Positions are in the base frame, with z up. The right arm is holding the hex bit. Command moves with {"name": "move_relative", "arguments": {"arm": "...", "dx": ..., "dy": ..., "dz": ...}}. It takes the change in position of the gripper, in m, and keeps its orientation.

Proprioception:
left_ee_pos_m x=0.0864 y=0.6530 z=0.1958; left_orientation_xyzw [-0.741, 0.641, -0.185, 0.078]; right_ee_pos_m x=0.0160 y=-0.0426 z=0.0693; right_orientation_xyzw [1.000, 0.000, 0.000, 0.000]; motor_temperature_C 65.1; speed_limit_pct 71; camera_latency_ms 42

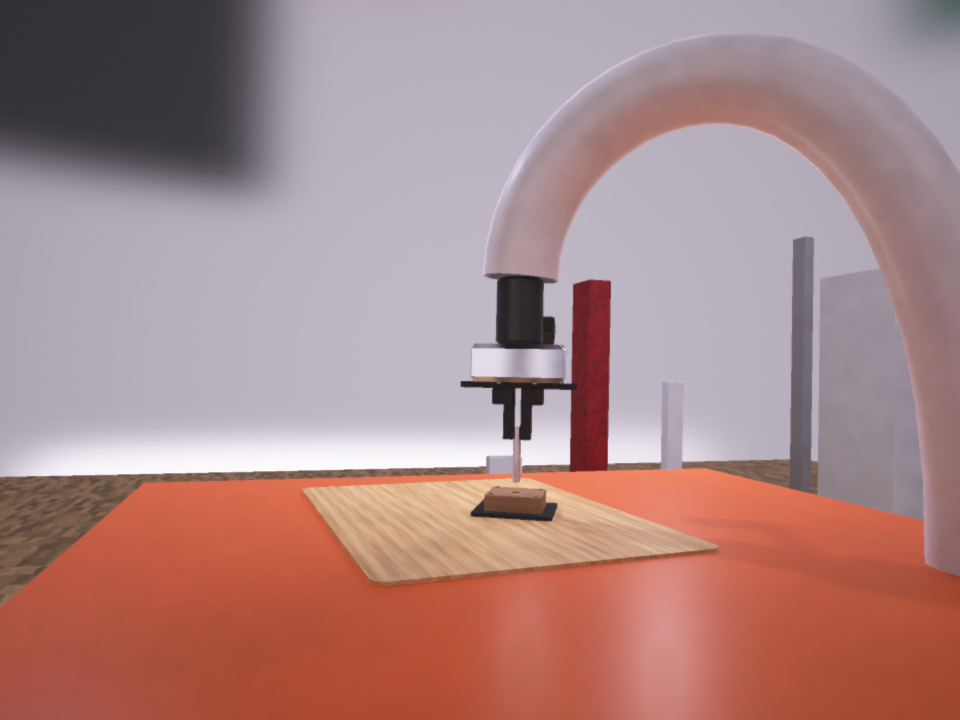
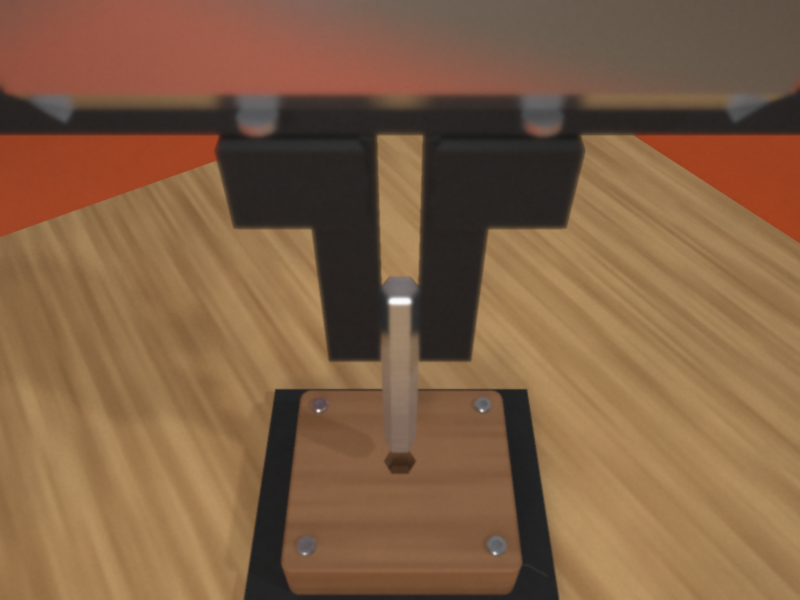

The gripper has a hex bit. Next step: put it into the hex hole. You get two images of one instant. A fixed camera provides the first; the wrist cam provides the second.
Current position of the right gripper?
x=0.0160 y=-0.0426 z=0.0693
